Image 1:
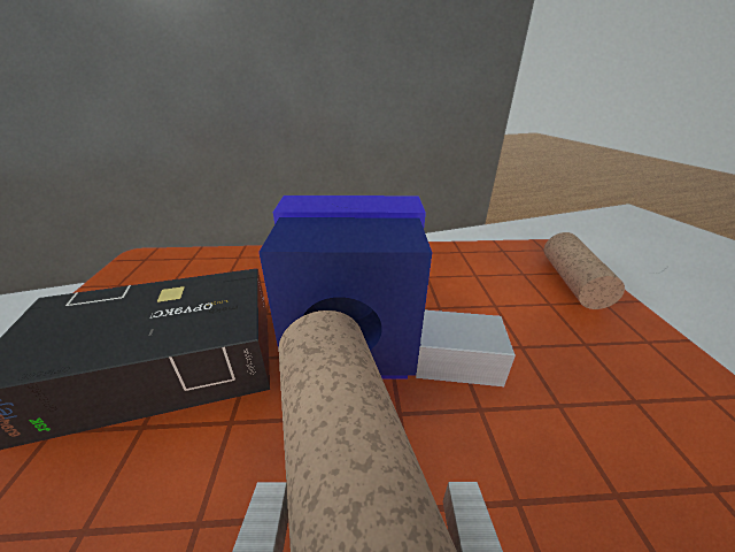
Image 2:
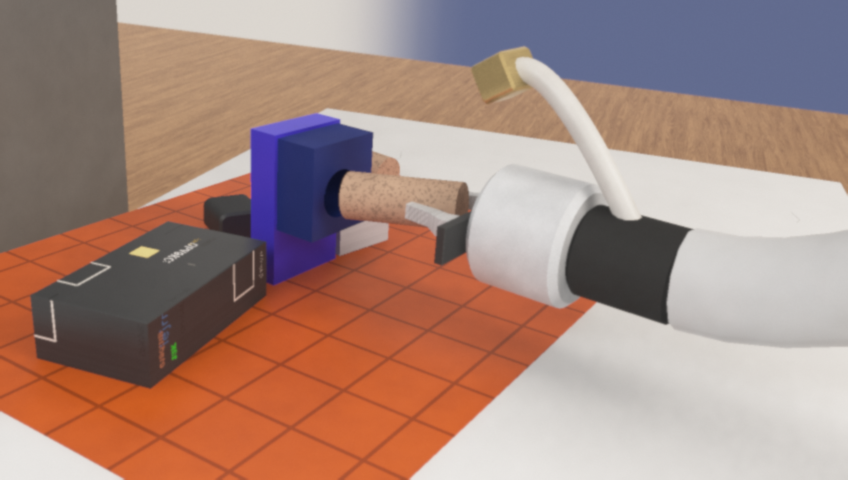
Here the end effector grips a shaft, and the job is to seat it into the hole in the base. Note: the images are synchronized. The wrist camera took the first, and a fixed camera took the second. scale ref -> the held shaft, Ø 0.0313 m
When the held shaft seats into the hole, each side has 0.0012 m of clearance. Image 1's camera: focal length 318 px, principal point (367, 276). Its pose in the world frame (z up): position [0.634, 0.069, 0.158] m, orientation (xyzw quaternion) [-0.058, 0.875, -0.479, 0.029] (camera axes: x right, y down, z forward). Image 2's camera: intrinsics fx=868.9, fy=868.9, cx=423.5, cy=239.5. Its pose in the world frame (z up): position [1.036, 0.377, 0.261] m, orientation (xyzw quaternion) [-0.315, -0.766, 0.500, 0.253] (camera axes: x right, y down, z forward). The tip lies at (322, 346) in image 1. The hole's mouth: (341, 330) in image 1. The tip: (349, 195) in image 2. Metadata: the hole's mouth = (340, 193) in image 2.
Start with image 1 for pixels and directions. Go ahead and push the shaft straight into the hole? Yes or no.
No. Tilt the shaft's back end 15° left and 7° farther from the camera, pivoting on its tip. Move the shaft 6.7 mm right and 2.6 mm farther from the camera. Then slide it straight in.
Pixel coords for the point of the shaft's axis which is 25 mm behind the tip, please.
(334, 398)
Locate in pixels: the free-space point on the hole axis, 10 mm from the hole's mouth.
(339, 347)
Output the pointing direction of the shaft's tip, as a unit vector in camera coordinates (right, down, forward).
[-0.28, -0.45, 0.85]
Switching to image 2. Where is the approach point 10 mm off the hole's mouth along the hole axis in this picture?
(351, 197)
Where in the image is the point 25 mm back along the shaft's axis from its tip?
(384, 198)
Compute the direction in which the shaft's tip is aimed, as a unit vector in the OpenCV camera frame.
[-0.95, -0.11, 0.31]
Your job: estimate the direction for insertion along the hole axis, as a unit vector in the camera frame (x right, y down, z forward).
[-0.82, -0.27, 0.51]
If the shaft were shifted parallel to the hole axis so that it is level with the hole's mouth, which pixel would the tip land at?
(334, 190)
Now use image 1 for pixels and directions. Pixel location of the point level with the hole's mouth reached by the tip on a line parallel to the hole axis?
(325, 323)
